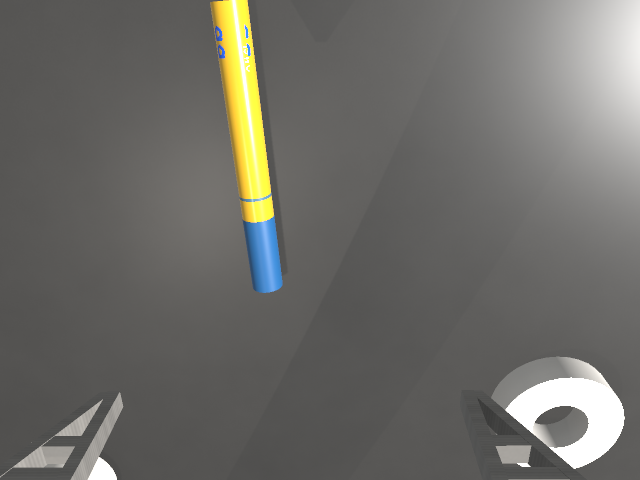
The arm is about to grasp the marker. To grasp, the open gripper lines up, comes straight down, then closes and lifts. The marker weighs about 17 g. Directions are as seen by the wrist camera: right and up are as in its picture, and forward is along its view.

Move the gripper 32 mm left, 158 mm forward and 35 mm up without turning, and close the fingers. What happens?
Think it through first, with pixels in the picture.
Open fingertips: (174, 239) and (318, 238)
Their height above the table: 7 mm
Way in: clear.
The fingers overlap it by 9 mm from their tips.
Width at the pads: 15 mm
Once gripped, the pads press on it head-on.
Weight: about 17 g
Center of mass: (250, 159), 43 mm horizontally from the middle of where it's gripped
The pads can hold that.
Answer: It's held firmly, and lifts cleanly.

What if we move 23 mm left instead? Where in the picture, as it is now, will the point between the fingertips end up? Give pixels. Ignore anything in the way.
(184, 398)

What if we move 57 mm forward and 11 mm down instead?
(299, 381)

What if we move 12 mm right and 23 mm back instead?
(352, 436)

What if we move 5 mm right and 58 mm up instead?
(314, 134)

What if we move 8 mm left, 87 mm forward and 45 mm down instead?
(280, 447)

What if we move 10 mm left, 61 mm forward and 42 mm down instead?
(270, 470)

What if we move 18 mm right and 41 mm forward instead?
(356, 357)
